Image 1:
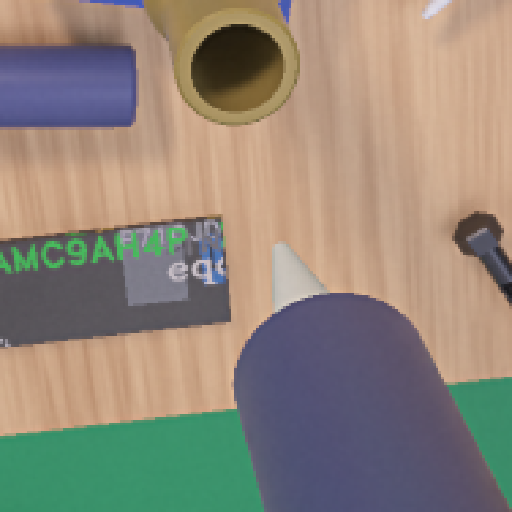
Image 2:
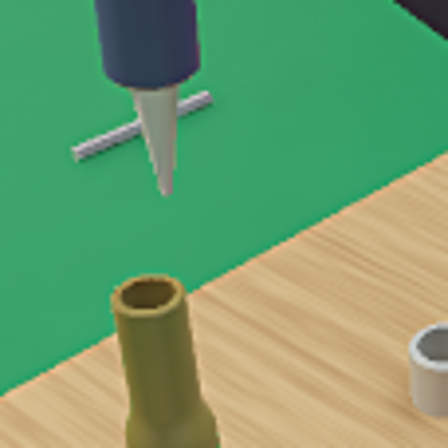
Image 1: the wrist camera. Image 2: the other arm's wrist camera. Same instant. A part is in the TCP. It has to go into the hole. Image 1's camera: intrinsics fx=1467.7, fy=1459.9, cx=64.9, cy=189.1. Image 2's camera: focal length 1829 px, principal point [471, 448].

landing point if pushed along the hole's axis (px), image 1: [251, 151]
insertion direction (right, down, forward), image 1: [0.00, -0.41, 0.91]
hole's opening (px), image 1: [237, 68]
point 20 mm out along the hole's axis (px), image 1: [261, 142]
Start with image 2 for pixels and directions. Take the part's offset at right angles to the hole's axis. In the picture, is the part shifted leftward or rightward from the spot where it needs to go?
It's shifted rightward.
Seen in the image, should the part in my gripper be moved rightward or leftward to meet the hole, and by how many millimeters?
Leftward, 5.7 mm
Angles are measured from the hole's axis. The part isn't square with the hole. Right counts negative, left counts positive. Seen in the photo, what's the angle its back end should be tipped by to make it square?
2°
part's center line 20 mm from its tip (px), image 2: [153, 78]
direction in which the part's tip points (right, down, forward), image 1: [-0.04, -0.41, 0.91]
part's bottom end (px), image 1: [281, 250]
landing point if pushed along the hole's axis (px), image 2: [185, 313]
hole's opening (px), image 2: [148, 294]
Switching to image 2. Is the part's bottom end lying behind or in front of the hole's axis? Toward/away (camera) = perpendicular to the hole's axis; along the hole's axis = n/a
in front
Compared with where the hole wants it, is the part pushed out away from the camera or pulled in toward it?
Pulled in
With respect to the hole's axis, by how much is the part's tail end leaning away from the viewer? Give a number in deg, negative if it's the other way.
+1
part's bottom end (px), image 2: [167, 193]
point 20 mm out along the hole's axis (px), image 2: [131, 192]
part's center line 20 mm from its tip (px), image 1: [325, 364]
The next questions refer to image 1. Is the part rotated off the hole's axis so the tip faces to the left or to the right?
left
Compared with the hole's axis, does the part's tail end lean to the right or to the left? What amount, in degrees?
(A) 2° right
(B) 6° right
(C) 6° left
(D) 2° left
A
